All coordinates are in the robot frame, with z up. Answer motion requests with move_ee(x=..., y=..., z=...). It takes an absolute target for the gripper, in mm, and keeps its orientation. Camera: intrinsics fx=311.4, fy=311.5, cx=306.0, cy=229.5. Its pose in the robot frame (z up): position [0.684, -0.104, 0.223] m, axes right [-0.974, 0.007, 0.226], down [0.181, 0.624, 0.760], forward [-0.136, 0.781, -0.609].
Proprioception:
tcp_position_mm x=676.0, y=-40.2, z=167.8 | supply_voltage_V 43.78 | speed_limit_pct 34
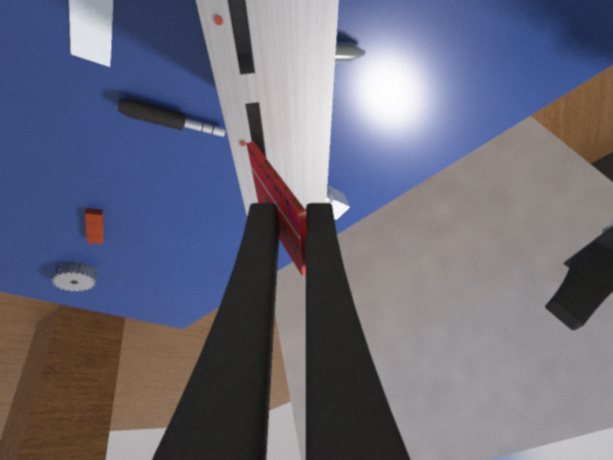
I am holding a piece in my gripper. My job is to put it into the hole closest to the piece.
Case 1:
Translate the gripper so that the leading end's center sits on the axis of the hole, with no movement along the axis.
move_ee(x=673.3, y=-44.1, z=167.8)
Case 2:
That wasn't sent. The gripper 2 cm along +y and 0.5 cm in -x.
move_ee(x=671.0, y=-20.2, z=167.8)
